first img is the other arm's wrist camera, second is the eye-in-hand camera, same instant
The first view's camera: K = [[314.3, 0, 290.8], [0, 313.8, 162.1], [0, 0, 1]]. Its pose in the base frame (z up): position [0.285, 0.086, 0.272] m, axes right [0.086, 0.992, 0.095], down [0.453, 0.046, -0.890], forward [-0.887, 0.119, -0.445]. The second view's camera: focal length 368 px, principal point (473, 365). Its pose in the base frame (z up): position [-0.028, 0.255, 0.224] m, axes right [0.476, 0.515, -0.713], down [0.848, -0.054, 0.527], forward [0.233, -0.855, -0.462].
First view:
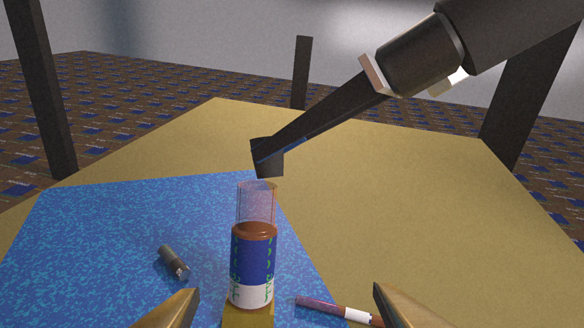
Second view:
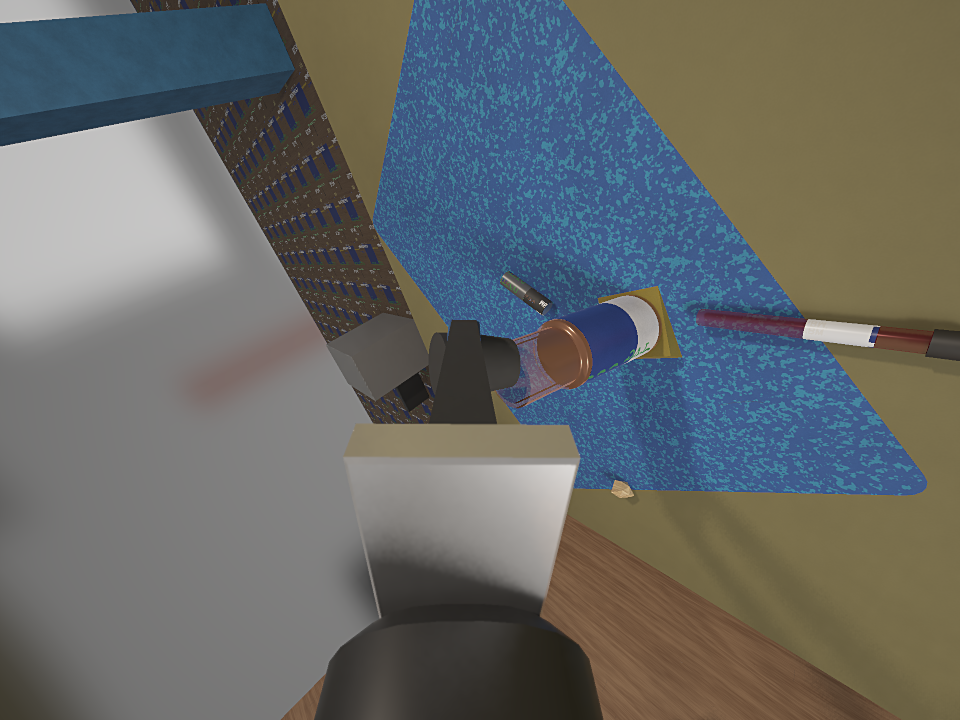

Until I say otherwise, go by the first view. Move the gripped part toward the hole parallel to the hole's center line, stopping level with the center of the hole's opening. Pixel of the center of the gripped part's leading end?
(270, 183)
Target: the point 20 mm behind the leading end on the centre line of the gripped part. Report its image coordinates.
(268, 156)
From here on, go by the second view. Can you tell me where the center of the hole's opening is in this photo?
(507, 376)
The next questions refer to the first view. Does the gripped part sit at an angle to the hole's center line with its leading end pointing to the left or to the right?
right
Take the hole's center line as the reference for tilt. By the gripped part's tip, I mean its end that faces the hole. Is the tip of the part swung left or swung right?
It's swung right.
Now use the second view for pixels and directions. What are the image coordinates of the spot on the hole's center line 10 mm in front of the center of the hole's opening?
(493, 382)
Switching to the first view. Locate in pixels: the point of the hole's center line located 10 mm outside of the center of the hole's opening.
(258, 174)
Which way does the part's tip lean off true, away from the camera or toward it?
Toward
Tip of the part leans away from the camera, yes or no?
No
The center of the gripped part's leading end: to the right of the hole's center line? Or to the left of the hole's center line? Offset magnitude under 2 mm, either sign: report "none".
right
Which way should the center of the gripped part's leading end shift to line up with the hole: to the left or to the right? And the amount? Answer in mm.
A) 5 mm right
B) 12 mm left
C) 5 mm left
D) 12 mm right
B
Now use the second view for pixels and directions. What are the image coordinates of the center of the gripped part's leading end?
(508, 362)
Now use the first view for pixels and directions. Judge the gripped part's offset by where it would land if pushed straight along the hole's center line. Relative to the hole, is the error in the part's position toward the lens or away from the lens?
Away from the lens
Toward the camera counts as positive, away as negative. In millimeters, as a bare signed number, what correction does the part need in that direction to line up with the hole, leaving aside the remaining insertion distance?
10
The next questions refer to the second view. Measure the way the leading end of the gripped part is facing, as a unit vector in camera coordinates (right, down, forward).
[0.92, -0.05, 0.38]
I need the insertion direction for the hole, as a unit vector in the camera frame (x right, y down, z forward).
[0.80, -0.30, 0.52]
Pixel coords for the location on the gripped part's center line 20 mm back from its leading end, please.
(472, 364)
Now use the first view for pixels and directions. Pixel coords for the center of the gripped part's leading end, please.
(270, 177)
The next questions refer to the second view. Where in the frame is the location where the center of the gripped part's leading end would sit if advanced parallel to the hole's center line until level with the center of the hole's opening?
(516, 359)
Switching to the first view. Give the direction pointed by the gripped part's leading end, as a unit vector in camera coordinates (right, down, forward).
[0.11, 0.99, -0.03]
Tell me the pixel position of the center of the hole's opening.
(257, 185)
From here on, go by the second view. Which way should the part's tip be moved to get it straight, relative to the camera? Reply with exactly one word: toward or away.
away
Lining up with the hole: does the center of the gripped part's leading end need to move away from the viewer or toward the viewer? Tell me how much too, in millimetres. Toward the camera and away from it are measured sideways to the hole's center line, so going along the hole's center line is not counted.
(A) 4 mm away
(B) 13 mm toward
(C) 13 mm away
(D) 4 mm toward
C
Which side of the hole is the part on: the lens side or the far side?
the lens side
